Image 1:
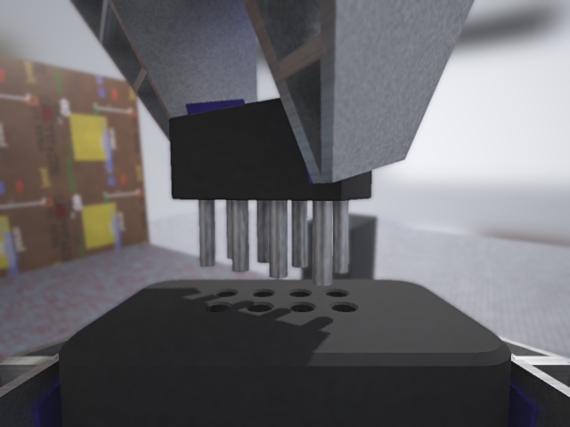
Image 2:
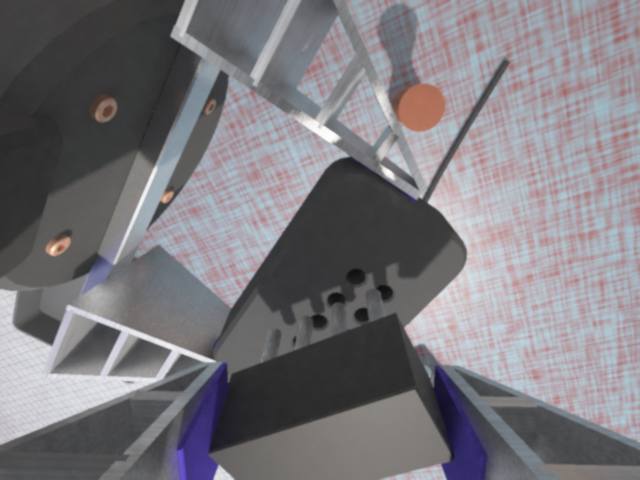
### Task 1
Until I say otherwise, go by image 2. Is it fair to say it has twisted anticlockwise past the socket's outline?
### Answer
No

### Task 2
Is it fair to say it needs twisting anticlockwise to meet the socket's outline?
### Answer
Yes

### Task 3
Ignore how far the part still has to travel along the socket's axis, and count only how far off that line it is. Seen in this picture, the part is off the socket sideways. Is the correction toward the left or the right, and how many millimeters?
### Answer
Toward the right, 2 mm

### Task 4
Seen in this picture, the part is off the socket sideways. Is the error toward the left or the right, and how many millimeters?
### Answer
Toward the left, 2 mm

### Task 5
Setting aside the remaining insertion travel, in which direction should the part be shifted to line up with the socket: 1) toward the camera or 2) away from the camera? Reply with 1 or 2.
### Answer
2

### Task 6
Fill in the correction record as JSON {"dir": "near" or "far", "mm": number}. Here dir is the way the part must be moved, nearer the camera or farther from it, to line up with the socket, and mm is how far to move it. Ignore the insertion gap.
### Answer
{"dir": "far", "mm": 4}

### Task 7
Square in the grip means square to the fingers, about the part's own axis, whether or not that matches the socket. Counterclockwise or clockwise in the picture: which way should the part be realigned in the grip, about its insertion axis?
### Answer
clockwise

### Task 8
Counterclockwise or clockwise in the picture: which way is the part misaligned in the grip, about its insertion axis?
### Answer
counterclockwise
